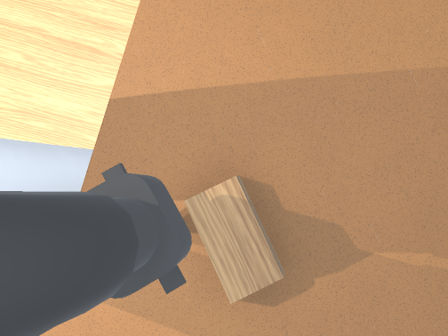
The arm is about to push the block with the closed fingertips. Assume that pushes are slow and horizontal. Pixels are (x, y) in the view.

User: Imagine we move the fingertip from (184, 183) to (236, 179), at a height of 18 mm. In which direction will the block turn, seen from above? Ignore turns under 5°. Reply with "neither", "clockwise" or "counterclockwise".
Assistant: clockwise
